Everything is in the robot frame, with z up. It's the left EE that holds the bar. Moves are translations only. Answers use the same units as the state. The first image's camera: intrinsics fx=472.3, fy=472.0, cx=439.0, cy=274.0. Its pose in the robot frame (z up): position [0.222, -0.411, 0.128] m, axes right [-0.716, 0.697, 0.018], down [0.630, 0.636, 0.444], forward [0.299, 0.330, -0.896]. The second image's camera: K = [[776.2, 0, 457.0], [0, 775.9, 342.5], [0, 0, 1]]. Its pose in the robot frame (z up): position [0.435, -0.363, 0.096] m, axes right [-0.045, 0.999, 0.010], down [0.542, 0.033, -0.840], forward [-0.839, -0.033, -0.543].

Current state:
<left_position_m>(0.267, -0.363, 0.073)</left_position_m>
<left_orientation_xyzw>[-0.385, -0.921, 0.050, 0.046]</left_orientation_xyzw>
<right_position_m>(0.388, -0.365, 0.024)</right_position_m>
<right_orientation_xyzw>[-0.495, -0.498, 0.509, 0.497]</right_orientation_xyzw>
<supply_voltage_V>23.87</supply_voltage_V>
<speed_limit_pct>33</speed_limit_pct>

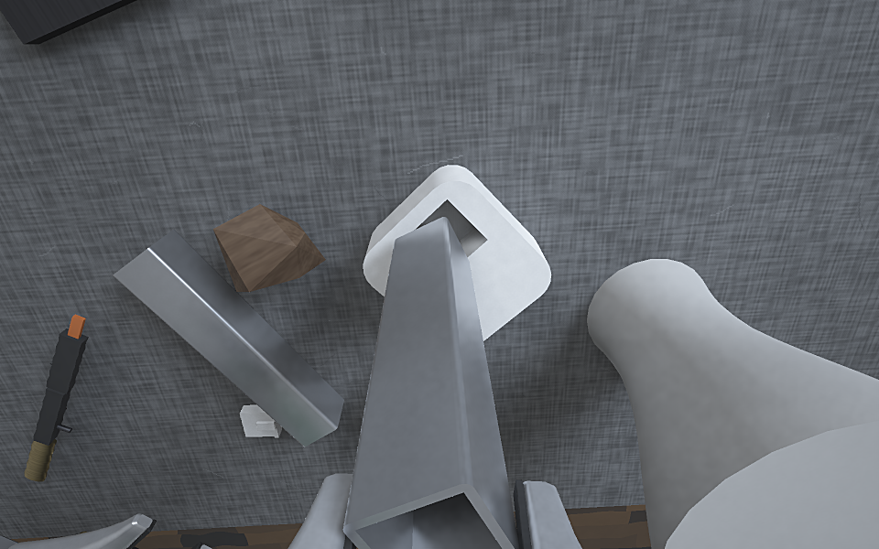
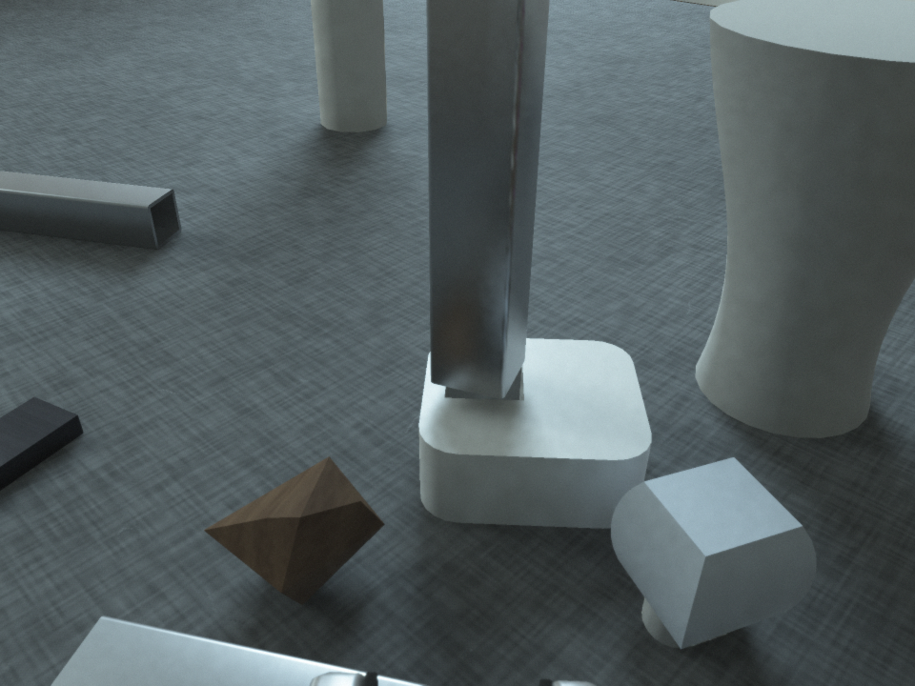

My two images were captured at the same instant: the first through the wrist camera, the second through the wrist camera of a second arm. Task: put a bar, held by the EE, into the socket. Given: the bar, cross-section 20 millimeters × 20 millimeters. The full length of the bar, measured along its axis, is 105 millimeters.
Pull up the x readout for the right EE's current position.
0.388
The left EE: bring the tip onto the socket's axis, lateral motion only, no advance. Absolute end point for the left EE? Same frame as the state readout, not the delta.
(0.262, -0.361, 0.073)
